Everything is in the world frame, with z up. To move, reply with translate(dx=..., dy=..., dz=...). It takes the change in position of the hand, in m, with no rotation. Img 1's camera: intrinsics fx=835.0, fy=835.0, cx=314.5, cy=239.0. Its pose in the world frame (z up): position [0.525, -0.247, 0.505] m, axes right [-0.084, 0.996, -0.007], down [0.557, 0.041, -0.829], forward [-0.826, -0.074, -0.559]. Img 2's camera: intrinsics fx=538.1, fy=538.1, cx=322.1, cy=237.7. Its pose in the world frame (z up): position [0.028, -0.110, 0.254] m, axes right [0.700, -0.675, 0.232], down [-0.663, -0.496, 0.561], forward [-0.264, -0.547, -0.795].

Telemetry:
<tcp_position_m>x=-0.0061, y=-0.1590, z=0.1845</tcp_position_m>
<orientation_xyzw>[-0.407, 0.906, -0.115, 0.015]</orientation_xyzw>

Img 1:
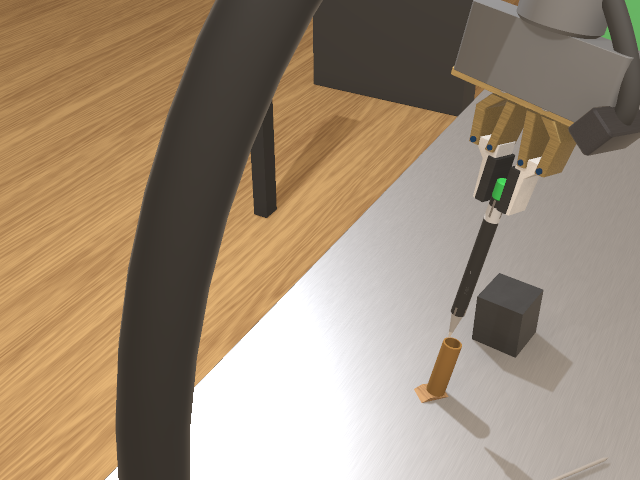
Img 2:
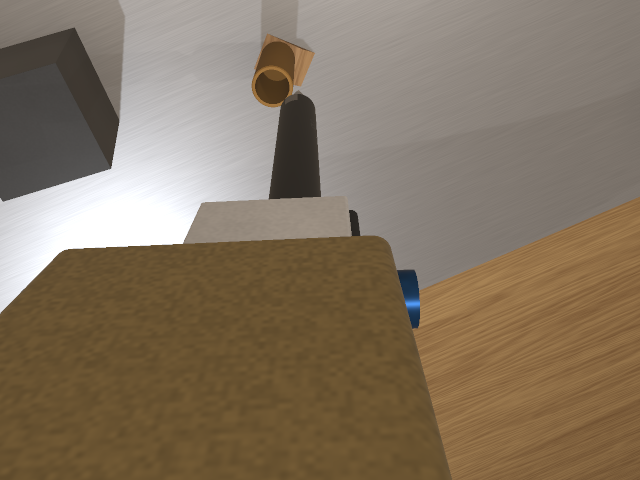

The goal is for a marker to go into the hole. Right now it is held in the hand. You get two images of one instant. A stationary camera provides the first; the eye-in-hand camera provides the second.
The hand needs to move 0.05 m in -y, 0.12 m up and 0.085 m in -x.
translate(dx=-0.0850, dy=-0.0500, dz=0.1200)
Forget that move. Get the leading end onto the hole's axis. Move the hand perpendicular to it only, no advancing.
translate(dx=-0.0077, dy=0.0064, dz=-0.0020)
